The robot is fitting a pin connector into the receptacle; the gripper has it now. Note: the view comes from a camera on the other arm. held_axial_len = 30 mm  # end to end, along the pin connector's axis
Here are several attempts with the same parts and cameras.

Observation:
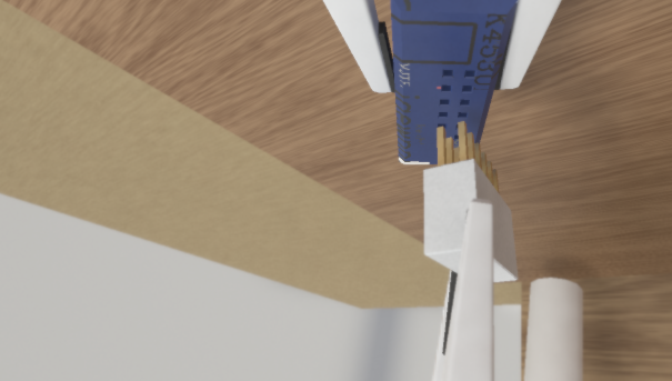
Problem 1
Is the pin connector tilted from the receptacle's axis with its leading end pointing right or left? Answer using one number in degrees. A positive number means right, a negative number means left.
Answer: 0.2
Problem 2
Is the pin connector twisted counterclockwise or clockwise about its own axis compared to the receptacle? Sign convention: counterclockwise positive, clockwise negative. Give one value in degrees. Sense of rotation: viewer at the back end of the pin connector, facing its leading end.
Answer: 26.5
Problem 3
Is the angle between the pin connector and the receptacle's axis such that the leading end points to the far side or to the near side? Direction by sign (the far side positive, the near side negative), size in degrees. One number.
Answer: -2.5
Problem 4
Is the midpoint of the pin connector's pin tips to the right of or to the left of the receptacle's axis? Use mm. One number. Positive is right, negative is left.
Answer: 3.4
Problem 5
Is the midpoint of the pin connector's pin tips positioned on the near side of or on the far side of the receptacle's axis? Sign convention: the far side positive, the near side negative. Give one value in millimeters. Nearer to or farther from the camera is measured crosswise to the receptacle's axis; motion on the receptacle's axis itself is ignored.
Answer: 3.9
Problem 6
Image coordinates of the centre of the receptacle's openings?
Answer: (454, 109)
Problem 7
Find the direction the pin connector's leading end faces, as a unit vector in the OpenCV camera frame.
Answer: [-0.02, -0.91, 0.42]

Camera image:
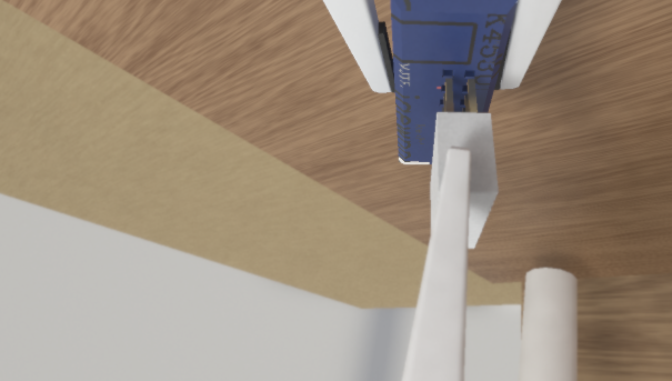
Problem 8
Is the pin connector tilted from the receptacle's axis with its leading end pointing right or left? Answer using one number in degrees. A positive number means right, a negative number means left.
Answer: 0.0
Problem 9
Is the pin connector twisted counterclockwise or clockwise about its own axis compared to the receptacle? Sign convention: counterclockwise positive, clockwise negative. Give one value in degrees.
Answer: 0.0
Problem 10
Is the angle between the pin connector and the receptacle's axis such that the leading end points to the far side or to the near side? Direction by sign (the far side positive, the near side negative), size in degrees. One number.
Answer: 0.0
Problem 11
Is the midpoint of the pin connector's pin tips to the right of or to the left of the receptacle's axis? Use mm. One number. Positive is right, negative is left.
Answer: 0.0
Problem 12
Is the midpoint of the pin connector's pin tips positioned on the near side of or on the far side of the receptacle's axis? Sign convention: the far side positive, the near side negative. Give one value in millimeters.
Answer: 0.0
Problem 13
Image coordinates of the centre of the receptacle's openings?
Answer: (454, 109)
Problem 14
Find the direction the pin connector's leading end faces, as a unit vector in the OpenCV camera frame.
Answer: [-0.02, -0.89, 0.46]

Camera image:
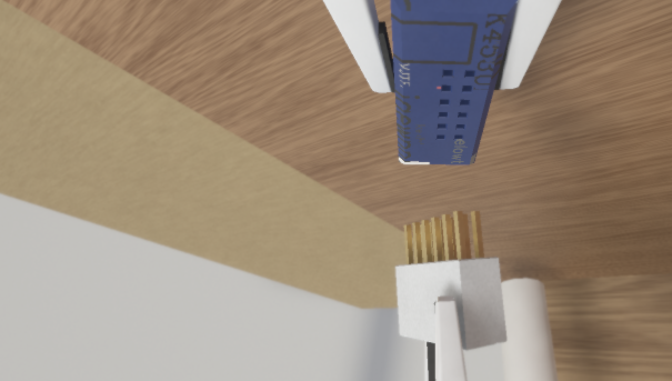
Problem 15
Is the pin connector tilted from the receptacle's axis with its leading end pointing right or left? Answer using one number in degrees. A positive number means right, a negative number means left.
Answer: -2.9
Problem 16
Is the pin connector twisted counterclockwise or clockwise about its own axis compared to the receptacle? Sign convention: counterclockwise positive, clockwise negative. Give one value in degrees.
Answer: -27.5
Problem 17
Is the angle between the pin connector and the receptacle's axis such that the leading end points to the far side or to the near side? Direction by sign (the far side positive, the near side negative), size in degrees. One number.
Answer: -16.7
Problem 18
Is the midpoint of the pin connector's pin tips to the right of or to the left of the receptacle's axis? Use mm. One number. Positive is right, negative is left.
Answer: -5.1
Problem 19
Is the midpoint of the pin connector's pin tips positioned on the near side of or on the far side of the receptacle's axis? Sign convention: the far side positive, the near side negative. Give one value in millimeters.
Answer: 14.9
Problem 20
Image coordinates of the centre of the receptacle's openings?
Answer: (454, 109)
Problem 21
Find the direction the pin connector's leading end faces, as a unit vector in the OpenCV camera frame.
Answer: [-0.08, -0.98, 0.19]

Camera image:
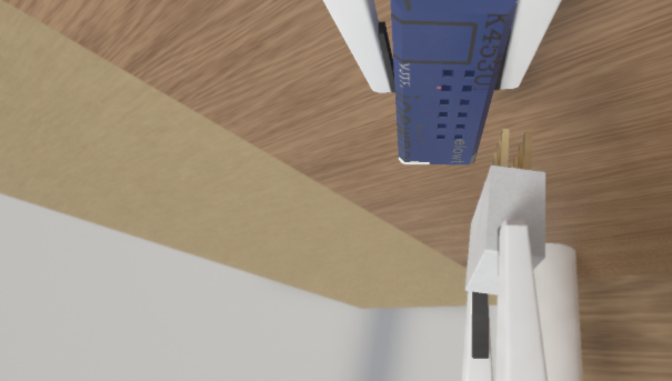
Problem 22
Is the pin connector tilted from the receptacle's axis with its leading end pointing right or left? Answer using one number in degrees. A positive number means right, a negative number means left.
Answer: 7.9
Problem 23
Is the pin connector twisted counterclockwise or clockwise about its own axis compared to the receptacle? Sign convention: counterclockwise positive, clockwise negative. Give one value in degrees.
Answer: 0.0
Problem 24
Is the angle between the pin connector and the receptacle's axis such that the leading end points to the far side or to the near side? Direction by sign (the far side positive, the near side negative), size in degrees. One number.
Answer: 1.5
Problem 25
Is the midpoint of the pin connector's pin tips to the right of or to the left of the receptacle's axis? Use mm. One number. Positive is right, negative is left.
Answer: 11.7
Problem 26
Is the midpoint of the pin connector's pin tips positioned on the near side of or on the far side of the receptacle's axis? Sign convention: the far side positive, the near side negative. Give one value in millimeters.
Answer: 6.7
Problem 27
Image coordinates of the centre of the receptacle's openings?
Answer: (454, 109)
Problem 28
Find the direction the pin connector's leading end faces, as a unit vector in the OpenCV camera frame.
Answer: [0.12, -0.88, 0.46]

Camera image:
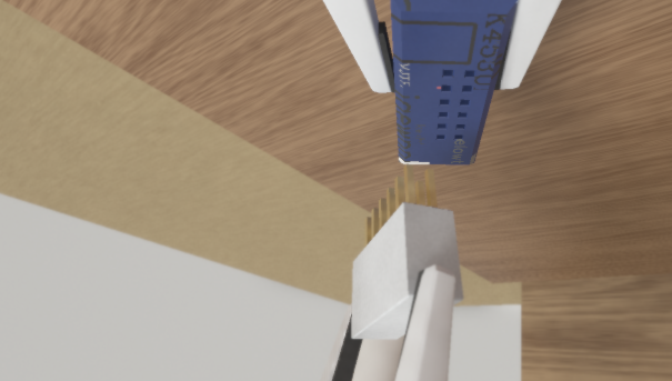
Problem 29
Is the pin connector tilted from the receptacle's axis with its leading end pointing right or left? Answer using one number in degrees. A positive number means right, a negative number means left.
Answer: -3.8
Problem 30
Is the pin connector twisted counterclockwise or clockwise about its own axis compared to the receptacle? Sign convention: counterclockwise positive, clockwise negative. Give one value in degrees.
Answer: -24.7
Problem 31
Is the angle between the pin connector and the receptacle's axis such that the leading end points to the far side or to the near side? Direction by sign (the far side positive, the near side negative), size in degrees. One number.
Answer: 4.7
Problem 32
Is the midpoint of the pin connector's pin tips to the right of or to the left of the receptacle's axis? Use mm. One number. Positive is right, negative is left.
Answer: -14.6
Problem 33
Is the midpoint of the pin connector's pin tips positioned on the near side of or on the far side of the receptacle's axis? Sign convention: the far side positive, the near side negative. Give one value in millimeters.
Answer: 5.9
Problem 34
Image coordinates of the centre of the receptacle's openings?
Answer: (454, 109)
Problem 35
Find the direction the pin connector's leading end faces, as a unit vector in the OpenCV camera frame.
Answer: [-0.09, -0.85, 0.53]

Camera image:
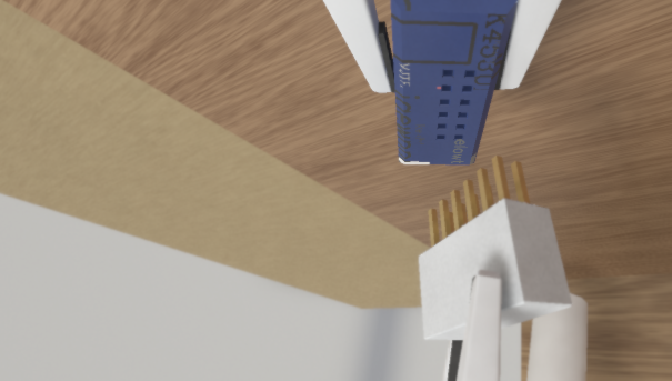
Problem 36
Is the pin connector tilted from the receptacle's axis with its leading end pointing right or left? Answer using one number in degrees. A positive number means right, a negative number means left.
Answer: -4.0
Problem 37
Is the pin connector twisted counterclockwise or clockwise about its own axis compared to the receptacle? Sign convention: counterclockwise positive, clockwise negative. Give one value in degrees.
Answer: -28.4
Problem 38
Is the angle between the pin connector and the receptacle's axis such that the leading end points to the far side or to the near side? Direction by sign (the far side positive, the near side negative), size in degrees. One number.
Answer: 1.3
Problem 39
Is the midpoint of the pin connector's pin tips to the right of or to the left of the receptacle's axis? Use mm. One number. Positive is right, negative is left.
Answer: 2.8
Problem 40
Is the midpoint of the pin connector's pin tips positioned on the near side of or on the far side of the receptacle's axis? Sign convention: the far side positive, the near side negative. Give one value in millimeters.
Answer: -0.8
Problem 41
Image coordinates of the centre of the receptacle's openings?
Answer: (454, 109)
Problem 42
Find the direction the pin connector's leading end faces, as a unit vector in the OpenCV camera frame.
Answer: [-0.08, -0.87, 0.48]

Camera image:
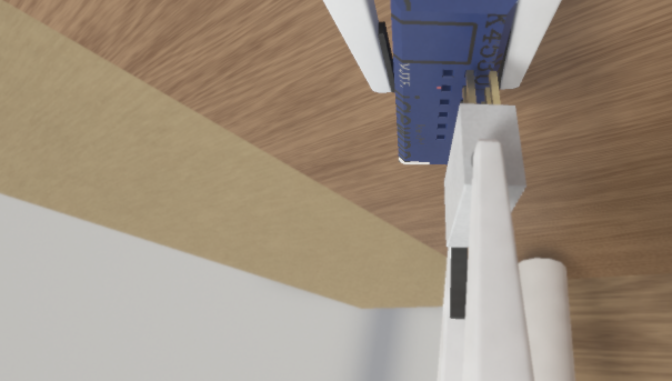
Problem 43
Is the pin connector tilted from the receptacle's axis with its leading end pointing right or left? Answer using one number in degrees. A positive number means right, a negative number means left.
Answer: -0.1
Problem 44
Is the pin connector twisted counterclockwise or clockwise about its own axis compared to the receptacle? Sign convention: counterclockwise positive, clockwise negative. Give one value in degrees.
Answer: -1.5
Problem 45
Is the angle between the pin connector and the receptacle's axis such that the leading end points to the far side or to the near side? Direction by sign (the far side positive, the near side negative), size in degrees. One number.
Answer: 0.9
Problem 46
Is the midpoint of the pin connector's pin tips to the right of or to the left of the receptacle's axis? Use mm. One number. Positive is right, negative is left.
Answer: 4.4
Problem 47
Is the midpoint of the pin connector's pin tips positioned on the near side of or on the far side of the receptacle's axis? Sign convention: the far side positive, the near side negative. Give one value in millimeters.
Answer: -2.7
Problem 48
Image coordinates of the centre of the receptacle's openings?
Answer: (454, 109)
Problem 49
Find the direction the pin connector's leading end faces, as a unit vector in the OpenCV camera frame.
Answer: [-0.02, -0.88, 0.47]

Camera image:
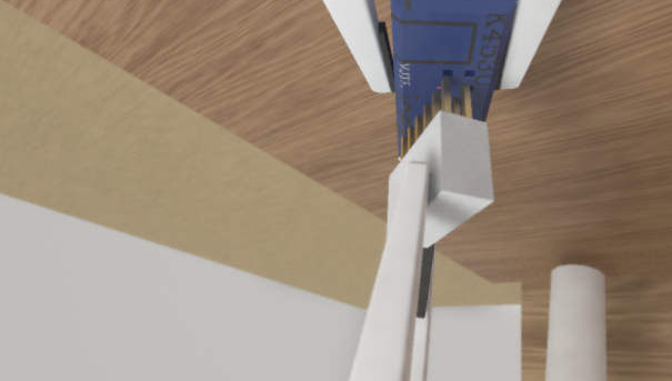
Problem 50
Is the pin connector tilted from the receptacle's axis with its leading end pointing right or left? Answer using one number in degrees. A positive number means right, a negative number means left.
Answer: 0.1
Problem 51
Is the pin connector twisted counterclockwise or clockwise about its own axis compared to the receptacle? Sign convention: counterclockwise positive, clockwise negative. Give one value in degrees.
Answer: -22.0
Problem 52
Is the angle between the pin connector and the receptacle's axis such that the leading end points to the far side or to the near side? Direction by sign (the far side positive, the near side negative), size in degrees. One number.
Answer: -1.1
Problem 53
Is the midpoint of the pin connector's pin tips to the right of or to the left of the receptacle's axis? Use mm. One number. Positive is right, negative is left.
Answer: -5.6
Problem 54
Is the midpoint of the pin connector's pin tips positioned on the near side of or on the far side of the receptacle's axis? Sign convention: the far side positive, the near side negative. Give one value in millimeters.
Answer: -0.6
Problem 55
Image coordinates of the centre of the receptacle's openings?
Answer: (454, 109)
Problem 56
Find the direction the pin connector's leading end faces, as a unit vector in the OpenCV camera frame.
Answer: [-0.02, -0.90, 0.44]
